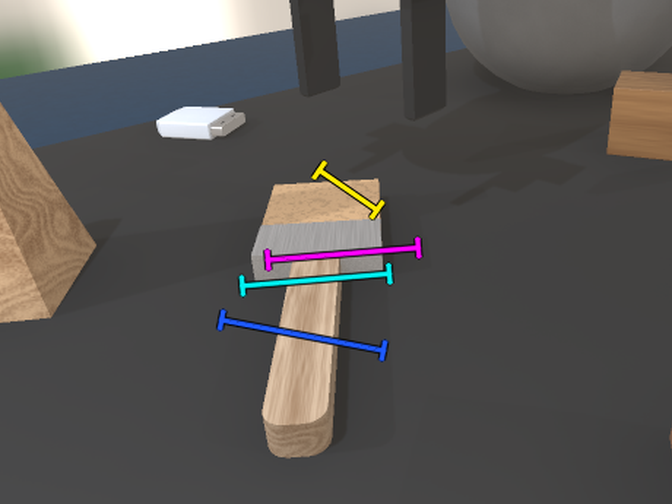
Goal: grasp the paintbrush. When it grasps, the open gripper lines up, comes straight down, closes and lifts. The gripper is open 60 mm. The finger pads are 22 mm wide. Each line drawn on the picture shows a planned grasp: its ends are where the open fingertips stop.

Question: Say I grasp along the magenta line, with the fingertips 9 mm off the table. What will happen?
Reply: A finger hits the paintbrush on the way in.
